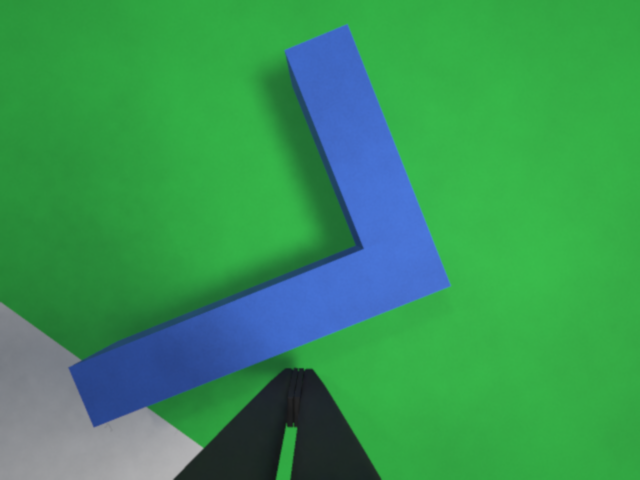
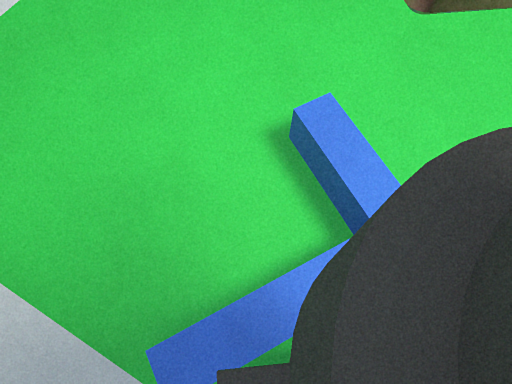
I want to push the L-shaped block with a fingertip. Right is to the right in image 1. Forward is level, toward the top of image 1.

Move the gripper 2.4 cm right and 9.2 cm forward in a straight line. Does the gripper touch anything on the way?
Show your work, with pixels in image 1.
Path of the gripper's tip: (298, 380) to (351, 176)
Height above the table: 1.6 cm to 1.6 cm
After 1.2 cm, a finger hits the L-shaped block at (278, 353).
Answer: Yes
